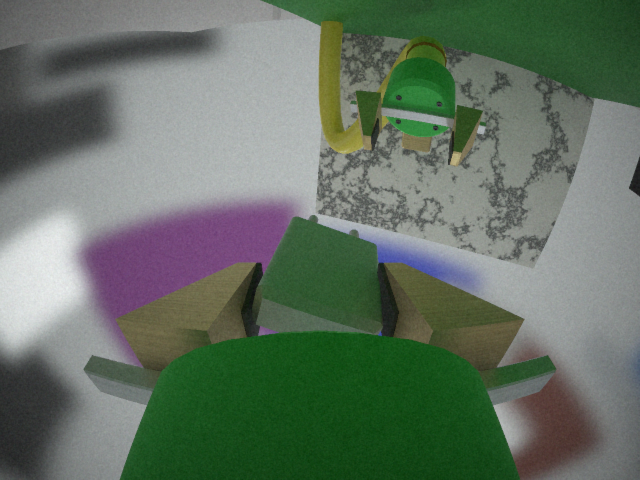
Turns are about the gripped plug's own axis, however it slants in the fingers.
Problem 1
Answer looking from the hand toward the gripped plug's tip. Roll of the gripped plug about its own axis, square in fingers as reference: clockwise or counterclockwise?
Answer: clockwise
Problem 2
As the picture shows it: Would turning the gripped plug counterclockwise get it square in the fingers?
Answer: yes
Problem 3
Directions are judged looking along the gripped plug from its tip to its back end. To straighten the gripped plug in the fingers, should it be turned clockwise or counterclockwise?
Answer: clockwise
